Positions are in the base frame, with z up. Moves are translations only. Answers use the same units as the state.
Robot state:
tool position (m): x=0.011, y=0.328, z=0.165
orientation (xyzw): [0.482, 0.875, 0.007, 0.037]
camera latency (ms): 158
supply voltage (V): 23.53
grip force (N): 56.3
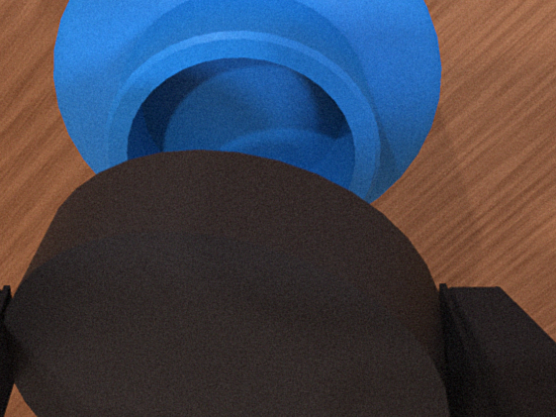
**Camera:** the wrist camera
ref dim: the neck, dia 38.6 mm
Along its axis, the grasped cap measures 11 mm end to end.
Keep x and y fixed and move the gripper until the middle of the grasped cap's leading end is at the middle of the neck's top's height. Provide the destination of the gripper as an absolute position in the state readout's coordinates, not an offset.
x=0.011, y=0.328, z=0.140
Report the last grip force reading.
56.3 N
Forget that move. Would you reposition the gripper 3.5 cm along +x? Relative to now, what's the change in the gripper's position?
x=0.035, y=0.000, z=0.000
